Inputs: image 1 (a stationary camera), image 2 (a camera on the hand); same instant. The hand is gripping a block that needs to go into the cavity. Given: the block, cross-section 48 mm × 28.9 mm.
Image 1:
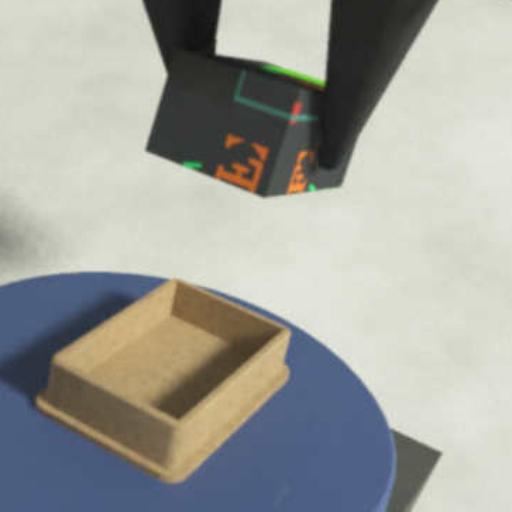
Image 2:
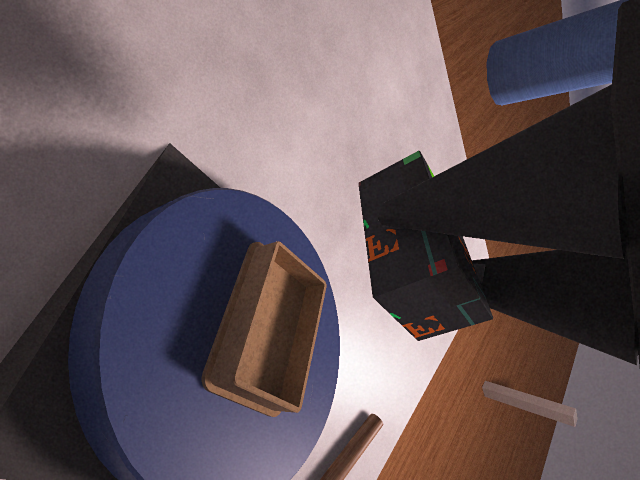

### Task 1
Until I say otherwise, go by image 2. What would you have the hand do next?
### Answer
Tilt the block's tail end 12° down in the image and 8° closer to the camera, pivoting on its leading end. Move the block 17 mm down in the image and 10 mm closer to the camera. Then guide it straight in.
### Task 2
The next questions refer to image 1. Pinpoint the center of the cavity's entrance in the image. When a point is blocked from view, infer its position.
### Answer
[177, 343]
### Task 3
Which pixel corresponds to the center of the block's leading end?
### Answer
[248, 170]
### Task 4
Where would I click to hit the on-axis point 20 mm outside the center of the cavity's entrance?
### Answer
[193, 265]
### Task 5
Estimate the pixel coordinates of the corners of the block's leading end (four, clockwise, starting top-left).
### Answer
[144, 151], [235, 148], [341, 188], [264, 198]
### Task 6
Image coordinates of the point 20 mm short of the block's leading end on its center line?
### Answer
[275, 86]
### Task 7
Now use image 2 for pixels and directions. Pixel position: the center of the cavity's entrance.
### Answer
[288, 323]
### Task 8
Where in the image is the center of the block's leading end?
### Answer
[385, 257]
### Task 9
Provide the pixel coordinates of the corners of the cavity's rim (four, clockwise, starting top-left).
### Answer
[279, 245], [324, 284], [299, 407], [237, 379]
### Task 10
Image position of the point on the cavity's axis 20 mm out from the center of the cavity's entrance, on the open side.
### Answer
[334, 318]
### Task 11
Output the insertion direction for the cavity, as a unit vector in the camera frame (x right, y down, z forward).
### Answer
[-0.79, 0.20, 0.58]
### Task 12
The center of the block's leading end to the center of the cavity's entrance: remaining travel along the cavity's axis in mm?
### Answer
37 mm
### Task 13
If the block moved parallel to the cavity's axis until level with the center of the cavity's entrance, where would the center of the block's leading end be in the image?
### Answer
[300, 274]
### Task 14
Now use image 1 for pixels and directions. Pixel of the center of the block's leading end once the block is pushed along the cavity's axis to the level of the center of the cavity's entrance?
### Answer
[218, 309]
